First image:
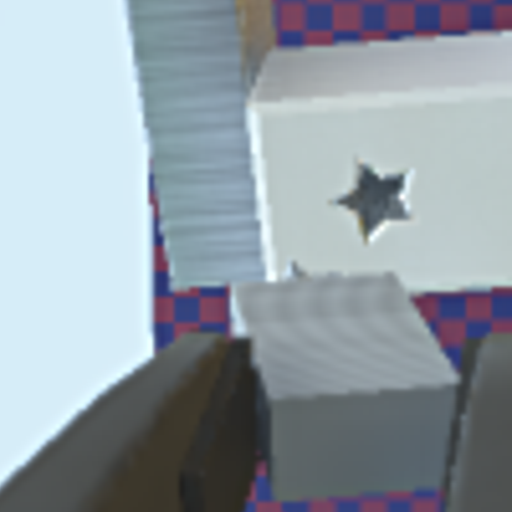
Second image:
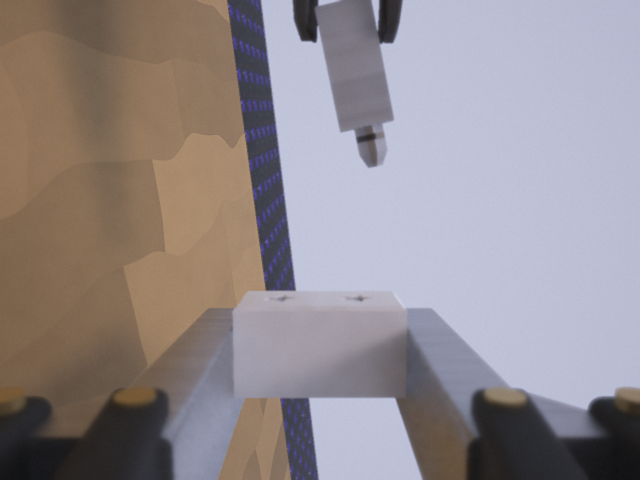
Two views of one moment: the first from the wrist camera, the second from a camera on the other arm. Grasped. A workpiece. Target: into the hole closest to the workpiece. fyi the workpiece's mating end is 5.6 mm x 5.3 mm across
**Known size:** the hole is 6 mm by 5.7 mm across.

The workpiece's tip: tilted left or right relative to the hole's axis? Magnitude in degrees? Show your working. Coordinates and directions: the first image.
Tip at (299, 288)
20 mm back along its center line: (342, 385)
If it were straight, that would be at (269, 412)
The difference has a component of 66.3 px right
At about 17.93 px/mm, that's 66.3 / 17.93 = 3.7 mm
Its tail end leans asin(3.7 / 20) = 11° that way, so its tip points left
Answer: 11° left
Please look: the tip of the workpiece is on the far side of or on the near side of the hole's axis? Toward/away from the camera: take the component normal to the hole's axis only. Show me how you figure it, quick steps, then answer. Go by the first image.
The first image: tip at (299, 288), hole at (376, 200)
The second image: tip at (374, 166), hole at (354, 297)
Let g be the gap along the axis, d the offset away from the first image's camera, and s the offset to the right in the first image
s ≈ -4.0 mm
In the first image it looks 6.4 mm out along the axis: 0.31 g + 0.95 d + 0.04 s = 6.4
In the second image it looks 24.7 mm out along the axis: 0.98 g + 0.19 d + 0.05 s = 24.7
Solving: g = 25.7 mm, d = -1.5 mm
Answer: near side
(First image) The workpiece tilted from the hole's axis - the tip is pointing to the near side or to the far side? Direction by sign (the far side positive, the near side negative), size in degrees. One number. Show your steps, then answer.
Tip at (299, 288)
20 mm back along its center line: (342, 385)
If it were straight, that would be at (269, 412)
The difference has a component of 37.6 px to the near side
At about 16.48 px/mm, that's 37.6 / 16.48 = 2.3 mm
Its tail end leans asin(2.3 / 20) = 7° that way, so its tip points to the far side
Answer: 7
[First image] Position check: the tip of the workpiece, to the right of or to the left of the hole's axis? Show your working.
Tip at (299, 288), hole at (376, 200)
Gap along the axis ≈ 25.6 mm
Pushed straight in, it lands at (328, 171)
Its miss has a component of 53.6 px left
Scale that way ≈ 13.36 px/mm
Offset = 53.6 / 13.36 = 4.0 mm
Answer: left
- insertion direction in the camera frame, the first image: [-0.06, -0.32, 0.94]
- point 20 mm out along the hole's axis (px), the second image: (355, 196)
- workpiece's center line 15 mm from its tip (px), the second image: (358, 86)
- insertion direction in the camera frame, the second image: [0.00, 1.00, 0.10]
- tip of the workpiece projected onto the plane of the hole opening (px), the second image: (373, 300)
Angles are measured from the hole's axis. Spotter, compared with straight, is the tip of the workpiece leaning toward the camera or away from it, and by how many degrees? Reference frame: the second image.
Away from the camera, 4°
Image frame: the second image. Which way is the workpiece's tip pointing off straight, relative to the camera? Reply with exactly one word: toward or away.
away
